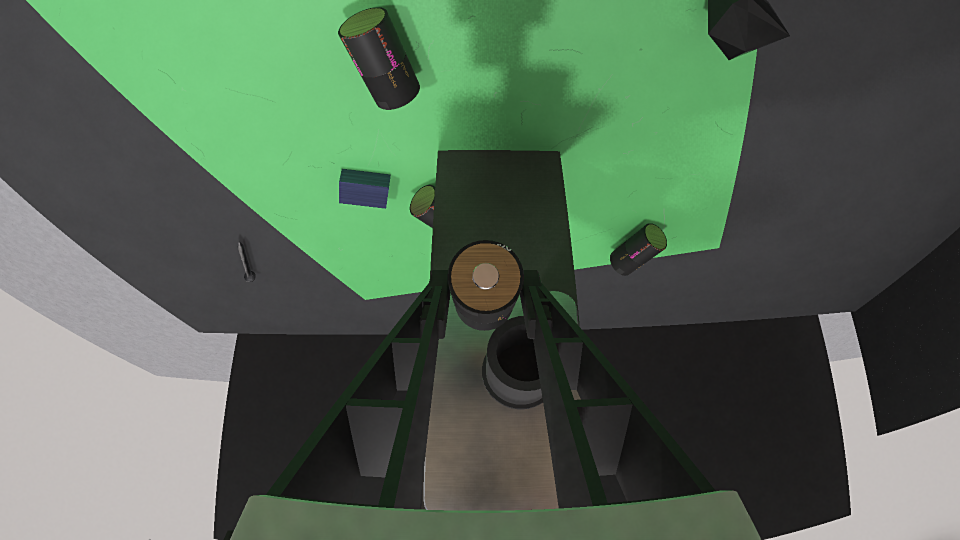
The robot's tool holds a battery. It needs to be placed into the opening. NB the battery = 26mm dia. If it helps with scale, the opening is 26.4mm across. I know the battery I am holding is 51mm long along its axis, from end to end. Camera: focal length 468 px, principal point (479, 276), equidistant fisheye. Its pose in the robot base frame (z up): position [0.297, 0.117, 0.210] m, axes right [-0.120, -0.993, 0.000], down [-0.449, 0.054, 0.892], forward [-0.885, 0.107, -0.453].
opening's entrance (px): (526, 352)
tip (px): (484, 301)
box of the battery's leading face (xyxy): [455, 273, 513, 330]
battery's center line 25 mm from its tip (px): (484, 290)
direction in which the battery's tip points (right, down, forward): [0.00, 0.22, 0.97]
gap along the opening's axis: 6 mm
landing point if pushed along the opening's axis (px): (484, 307)
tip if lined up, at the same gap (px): (528, 347)
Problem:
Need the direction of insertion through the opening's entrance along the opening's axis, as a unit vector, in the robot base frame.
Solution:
[-0.99, 0.12, 0.00]
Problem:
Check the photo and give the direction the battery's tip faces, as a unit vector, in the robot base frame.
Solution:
[-0.96, 0.12, -0.24]
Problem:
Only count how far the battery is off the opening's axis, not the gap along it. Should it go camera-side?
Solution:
Yes.
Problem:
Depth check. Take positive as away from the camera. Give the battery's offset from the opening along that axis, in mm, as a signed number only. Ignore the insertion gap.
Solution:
+18
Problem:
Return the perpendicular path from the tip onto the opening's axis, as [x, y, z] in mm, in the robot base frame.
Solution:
[-2.2, -18.5, 21.6]
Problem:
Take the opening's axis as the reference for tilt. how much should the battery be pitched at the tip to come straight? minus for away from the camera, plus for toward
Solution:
+13.9°
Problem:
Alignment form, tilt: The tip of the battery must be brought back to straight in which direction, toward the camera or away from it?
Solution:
The tip must be brought back 13.9° toward the camera.
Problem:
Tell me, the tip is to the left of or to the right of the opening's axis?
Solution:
left
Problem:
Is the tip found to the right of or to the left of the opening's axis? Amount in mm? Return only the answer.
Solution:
22 mm left
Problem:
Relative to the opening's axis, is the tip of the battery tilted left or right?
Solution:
left
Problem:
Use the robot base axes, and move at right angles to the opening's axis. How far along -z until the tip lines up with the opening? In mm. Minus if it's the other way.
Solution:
-22
